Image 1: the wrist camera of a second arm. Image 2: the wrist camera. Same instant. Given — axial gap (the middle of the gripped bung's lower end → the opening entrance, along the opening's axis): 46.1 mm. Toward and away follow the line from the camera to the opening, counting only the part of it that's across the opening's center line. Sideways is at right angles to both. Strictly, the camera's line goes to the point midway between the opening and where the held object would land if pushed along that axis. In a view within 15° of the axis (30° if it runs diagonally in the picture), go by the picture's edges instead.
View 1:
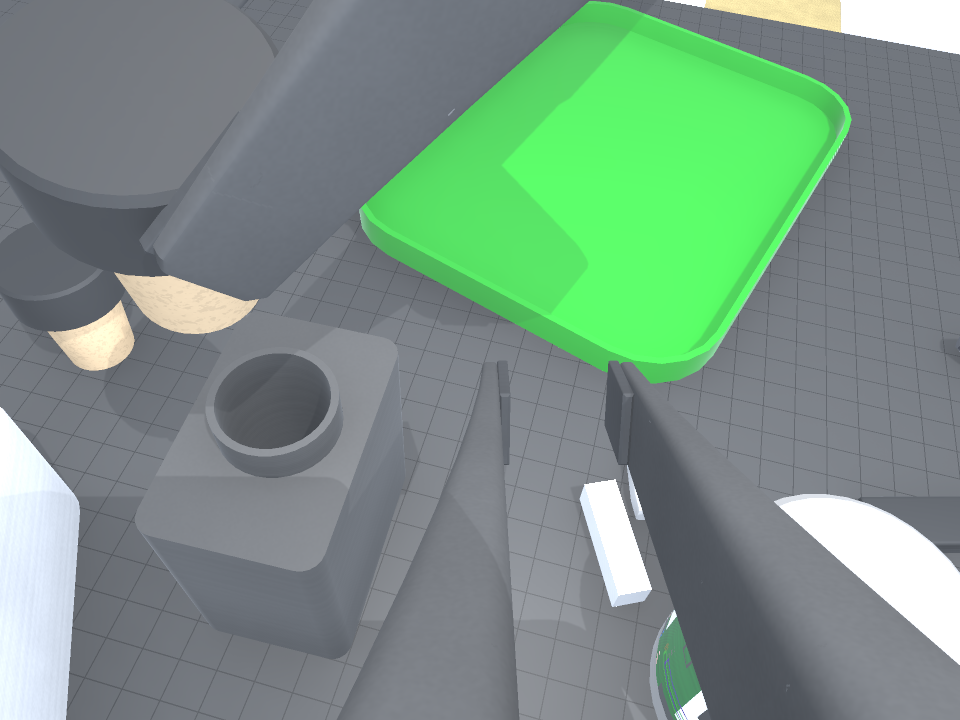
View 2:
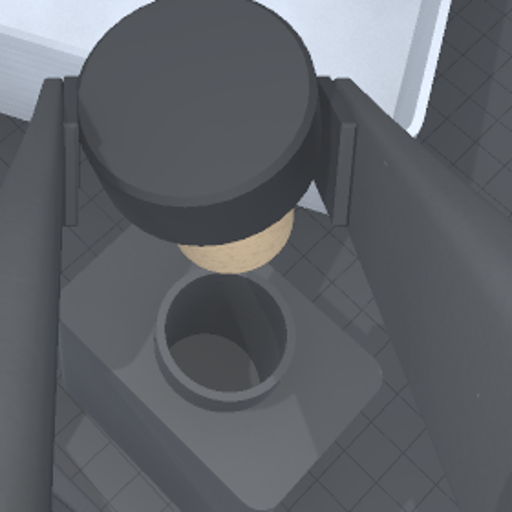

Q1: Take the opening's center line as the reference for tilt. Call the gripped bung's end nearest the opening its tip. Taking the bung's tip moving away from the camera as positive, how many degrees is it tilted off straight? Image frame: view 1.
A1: 13°
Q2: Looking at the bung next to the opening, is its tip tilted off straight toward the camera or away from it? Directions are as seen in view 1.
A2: Its tip is tilted off away from the camera.
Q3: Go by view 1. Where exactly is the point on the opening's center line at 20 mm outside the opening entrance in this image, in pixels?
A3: x=256, y=343
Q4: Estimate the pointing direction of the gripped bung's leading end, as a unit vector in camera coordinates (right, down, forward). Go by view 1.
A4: [-0.16, 0.40, 0.90]
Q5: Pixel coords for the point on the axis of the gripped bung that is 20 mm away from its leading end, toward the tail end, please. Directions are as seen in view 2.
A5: x=215, y=165
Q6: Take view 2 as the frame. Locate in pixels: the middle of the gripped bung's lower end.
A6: x=231, y=215
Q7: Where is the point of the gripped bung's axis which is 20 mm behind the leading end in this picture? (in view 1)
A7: x=175, y=205
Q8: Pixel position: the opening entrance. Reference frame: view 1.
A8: x=273, y=399
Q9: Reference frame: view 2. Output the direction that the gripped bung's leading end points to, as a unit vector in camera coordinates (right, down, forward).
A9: [0.23, 0.49, 0.84]
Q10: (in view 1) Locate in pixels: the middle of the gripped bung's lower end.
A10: x=198, y=276
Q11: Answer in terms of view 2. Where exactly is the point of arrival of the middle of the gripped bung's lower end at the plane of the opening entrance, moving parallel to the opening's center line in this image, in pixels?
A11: x=208, y=301
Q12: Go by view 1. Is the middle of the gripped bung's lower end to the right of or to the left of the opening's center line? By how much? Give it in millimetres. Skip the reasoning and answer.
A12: 5.8 mm left
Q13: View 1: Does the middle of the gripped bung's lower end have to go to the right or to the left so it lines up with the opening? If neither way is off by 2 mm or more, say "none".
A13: right
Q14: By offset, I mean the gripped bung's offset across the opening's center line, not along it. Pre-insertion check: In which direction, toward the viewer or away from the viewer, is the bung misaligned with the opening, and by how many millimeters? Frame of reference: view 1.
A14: Toward the viewer, 4.2 mm
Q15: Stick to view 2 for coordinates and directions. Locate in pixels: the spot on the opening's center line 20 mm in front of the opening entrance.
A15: x=236, y=299
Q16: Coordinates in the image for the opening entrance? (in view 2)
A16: x=225, y=331
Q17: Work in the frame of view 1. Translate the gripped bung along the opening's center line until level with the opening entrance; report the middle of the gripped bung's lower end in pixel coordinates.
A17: x=251, y=422
